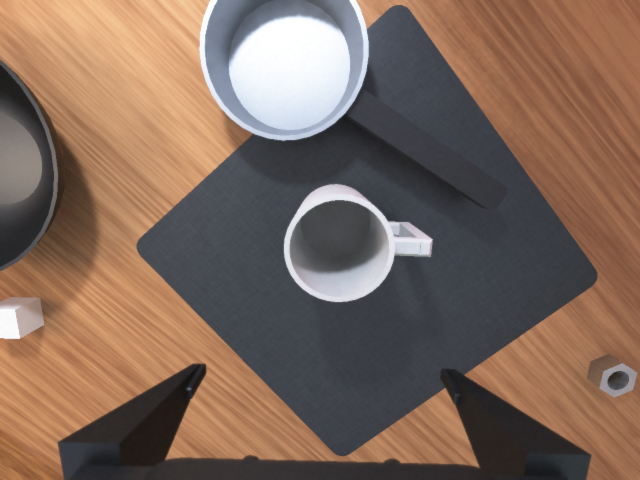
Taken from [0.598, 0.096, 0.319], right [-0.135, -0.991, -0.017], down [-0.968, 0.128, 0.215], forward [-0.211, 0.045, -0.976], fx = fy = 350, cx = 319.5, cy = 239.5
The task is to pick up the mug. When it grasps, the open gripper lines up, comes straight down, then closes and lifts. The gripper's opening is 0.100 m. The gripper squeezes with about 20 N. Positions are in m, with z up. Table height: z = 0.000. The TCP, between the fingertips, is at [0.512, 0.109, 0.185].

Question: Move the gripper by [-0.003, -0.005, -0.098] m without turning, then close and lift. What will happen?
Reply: It slips out as the fingers close.

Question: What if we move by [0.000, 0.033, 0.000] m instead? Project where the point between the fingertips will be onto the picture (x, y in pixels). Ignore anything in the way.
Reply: [246, 379]

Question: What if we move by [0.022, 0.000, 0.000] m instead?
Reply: [315, 323]

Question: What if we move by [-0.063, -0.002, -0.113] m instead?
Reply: [337, 357]

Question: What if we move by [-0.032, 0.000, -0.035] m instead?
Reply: [331, 386]

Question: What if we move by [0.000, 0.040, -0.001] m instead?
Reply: [232, 379]

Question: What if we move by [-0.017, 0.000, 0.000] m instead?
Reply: [328, 405]

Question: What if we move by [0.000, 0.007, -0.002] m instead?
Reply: [305, 369]

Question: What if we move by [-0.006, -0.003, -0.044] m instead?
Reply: [330, 333]
